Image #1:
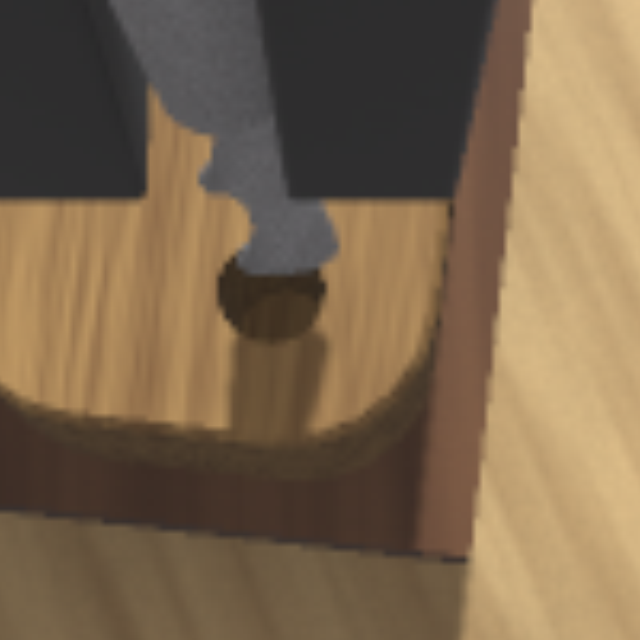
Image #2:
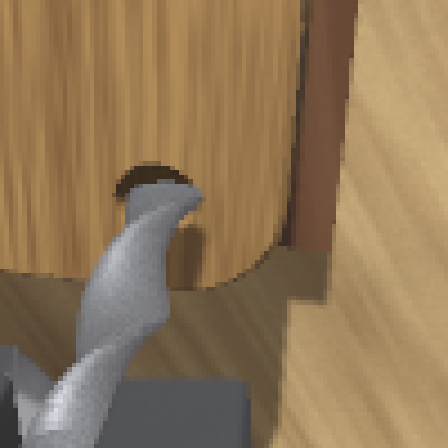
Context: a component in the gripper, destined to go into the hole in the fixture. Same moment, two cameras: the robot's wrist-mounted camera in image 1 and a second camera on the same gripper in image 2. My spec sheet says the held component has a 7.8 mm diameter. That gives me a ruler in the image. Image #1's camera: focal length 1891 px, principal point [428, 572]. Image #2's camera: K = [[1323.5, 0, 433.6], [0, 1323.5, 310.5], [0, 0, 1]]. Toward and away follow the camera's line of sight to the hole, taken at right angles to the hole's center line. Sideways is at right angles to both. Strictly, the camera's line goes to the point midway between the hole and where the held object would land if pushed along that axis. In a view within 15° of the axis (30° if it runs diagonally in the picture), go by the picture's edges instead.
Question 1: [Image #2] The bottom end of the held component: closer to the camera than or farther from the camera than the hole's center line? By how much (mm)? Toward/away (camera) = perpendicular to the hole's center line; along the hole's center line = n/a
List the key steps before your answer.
Image #2: leading end at [165, 197], hole at [157, 199]
Image #1: leading end at [288, 252], hole at [271, 290]
Let g be the gap along the axis, d the offset away from image #2's camera, and s the offset to the right in image #2
s ≈ 0.7 mm
In image #2 it looks -0.5 mm out along the axis: 0.57 g + 0.82 d = -0.5
In image #1 it looks 2.4 mm out along the axis: 0.26 g - 0.76 d - 0.59 s = 2.4
Solving: g = 3.0 mm, d = -2.7 mm
So: 2.7 mm closer
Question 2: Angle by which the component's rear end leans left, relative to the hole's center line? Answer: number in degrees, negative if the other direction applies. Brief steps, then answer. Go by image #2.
Leading end at [165, 197]
30 mm back along its center line: [93, 400]
If it were straight, that would be at [104, 400]
The difference has a component of 10.5 px left
At about 12.73 px/mm, that's 10.5 / 12.73 = 0.8 mm
Its rear end leans asin(0.8 / 30) = 2° that way, so its leading end points right
So: 2
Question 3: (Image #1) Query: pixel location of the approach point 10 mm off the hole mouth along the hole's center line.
[259, 255]
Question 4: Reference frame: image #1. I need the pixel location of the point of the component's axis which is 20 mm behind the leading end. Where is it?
[257, 169]
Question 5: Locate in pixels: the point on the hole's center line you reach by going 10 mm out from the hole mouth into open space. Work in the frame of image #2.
[139, 256]
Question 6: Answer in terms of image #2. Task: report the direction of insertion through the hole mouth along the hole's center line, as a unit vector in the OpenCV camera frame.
[0.01, -0.61, 0.79]
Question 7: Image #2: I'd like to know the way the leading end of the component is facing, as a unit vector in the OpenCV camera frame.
[0.04, -0.61, 0.79]
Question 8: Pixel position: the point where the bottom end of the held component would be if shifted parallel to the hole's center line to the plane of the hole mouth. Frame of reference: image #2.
[170, 180]
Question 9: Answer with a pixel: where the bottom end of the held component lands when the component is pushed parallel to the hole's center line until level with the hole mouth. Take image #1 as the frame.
[291, 262]
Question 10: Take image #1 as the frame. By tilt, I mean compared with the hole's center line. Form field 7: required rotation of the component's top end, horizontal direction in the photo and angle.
Right, 2°
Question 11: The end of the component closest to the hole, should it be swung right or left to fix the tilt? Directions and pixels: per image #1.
It should be swung left.
